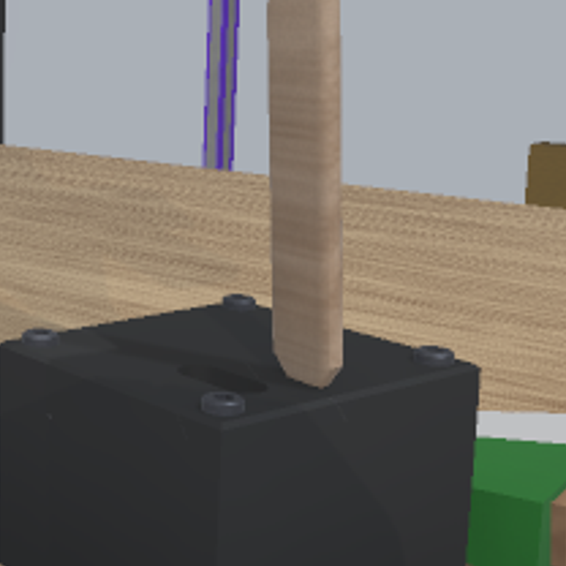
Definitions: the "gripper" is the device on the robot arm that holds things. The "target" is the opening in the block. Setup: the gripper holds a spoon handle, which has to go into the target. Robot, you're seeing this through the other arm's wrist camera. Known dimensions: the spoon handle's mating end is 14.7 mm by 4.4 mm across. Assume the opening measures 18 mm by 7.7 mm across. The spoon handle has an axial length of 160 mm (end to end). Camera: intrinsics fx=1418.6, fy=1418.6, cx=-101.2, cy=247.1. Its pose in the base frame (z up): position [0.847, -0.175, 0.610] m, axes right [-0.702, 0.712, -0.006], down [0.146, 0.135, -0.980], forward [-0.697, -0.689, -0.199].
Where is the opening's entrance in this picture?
(221, 378)
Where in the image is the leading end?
(307, 380)
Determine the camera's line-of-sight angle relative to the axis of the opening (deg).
74
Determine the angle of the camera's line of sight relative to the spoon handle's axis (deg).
72
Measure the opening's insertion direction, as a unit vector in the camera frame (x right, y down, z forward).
[0.01, 0.98, 0.20]
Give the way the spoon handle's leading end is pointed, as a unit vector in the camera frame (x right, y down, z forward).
[0.07, 0.97, 0.21]
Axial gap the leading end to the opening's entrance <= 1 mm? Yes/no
Yes
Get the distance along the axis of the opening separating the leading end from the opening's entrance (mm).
0.3
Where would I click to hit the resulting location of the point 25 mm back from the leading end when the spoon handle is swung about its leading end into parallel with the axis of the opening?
(315, 230)
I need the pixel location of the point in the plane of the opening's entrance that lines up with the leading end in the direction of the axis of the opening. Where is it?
(307, 381)
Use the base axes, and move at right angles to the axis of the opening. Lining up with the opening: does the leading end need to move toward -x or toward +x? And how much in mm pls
8.2 mm +x
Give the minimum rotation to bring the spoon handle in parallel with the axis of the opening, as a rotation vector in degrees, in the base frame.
[-2, -3, 0]
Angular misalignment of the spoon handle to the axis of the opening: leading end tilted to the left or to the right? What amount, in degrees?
4 deg right
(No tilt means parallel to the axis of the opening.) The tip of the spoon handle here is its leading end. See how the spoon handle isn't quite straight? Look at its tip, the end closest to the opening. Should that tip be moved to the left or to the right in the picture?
Left
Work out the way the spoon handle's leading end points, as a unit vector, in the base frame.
[-0.06, 0.04, -1.00]
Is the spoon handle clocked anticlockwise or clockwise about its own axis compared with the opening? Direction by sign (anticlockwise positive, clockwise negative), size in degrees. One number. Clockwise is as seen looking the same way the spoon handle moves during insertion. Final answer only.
-7
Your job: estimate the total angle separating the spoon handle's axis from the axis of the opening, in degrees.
4
